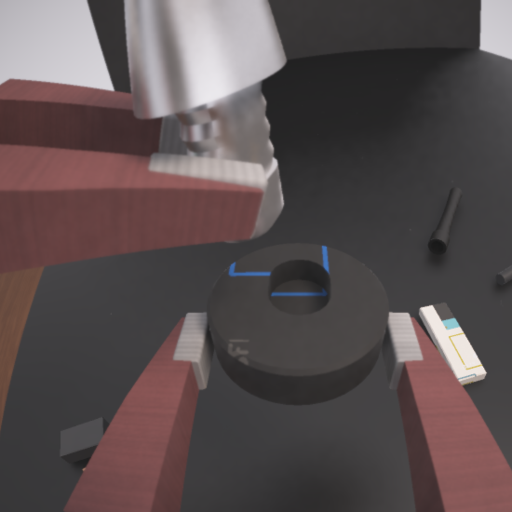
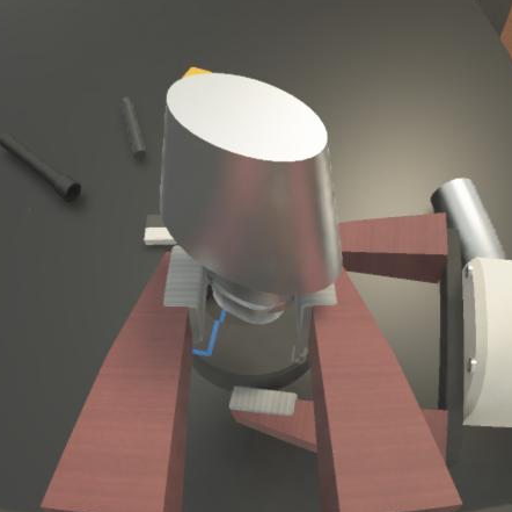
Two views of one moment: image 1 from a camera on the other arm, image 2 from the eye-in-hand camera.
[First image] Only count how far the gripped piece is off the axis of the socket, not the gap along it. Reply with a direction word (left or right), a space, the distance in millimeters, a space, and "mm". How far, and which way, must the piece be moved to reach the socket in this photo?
right 12.9 mm
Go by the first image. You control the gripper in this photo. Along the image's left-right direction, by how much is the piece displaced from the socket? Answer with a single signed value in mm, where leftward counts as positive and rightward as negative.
+12.9 mm
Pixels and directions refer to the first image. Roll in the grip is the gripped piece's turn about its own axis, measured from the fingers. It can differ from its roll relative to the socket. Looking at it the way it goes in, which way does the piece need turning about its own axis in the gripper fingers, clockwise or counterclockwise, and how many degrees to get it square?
31° counterclockwise
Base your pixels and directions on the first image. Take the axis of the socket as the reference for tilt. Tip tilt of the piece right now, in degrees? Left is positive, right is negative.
-6°
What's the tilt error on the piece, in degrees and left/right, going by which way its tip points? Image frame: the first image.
6° right
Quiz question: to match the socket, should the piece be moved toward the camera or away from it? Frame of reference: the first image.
Away from it
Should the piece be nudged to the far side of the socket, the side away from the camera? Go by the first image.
Yes
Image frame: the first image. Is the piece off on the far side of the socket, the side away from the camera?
No
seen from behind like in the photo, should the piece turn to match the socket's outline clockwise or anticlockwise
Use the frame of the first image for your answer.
anticlockwise
